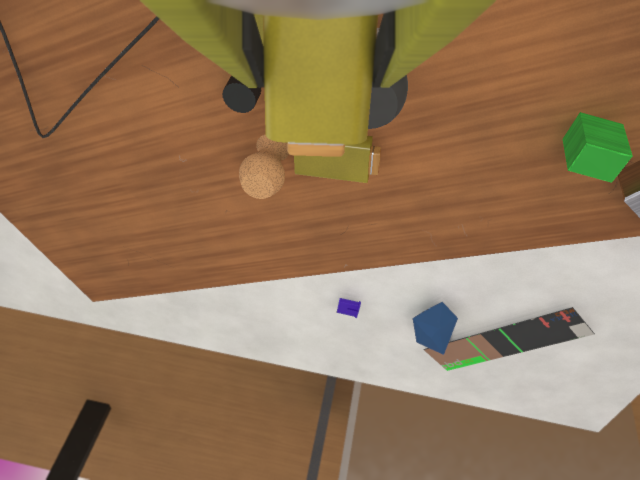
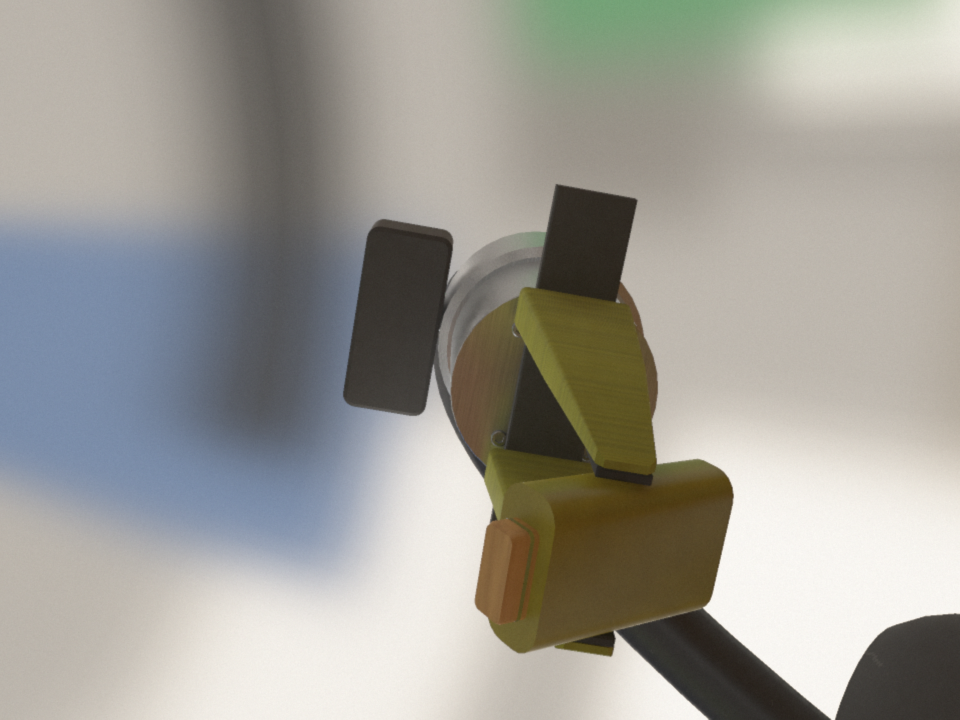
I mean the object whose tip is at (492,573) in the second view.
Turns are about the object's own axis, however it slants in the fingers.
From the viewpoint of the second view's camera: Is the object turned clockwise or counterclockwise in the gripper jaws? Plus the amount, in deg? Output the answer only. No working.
0°

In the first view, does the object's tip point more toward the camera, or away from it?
away
